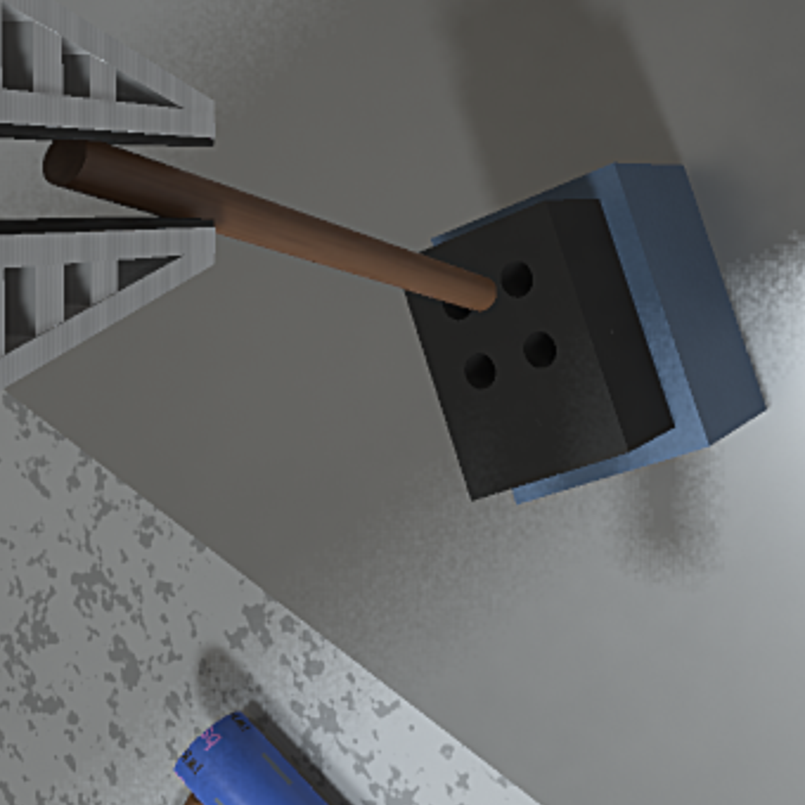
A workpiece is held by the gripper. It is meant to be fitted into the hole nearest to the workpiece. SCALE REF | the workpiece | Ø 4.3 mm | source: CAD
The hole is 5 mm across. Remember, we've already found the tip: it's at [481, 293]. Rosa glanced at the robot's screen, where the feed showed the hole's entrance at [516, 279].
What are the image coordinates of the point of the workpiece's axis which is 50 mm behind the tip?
[128, 179]
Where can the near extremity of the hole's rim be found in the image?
[532, 276]
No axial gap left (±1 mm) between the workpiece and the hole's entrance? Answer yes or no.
No
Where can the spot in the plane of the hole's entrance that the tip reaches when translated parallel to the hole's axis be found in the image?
[521, 286]
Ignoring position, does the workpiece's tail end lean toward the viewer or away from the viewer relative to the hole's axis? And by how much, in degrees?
Toward, 3.6°
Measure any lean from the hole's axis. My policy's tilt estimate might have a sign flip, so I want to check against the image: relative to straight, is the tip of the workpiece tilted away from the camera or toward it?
The tip is tilted away from the camera.
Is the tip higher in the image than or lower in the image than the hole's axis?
Lower
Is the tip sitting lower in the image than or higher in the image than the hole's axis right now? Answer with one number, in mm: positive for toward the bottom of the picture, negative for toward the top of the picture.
1.1
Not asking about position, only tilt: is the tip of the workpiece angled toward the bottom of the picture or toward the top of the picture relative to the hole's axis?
Down
